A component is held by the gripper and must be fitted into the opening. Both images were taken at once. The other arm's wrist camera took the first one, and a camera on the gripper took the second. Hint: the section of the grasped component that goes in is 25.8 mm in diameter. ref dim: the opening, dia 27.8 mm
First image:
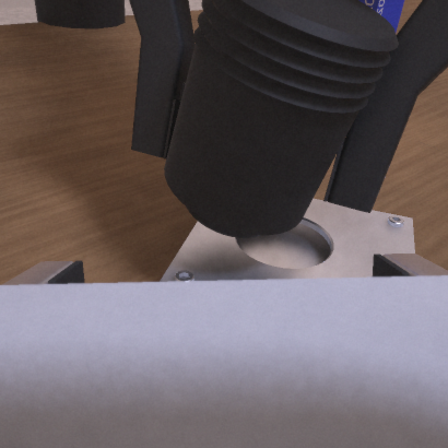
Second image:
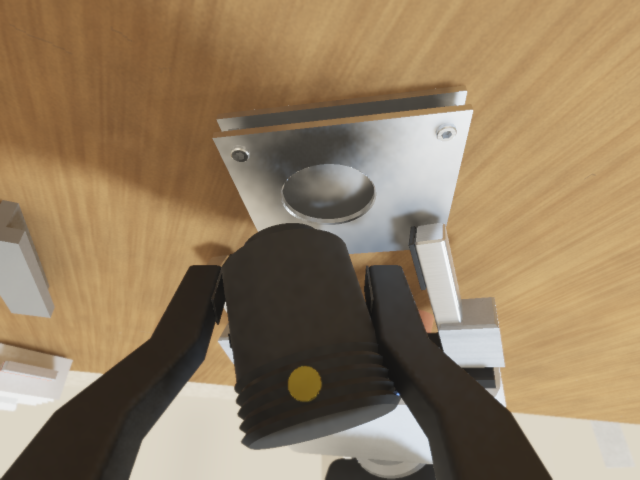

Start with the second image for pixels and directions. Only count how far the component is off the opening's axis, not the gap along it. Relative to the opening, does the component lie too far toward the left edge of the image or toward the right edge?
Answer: It lies too far toward the left edge.
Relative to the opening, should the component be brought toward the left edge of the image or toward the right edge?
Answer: It should be brought toward the right edge.
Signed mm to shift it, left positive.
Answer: -13.6 mm
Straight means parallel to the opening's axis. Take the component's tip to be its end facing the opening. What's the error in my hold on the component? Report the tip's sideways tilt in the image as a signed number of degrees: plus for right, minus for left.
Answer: -14°
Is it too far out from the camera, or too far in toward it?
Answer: Too far out from the camera, 10.8 mm.
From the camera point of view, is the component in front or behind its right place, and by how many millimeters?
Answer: Behind, 10.8 mm
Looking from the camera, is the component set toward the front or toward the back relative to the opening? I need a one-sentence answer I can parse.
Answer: It is set toward the back.
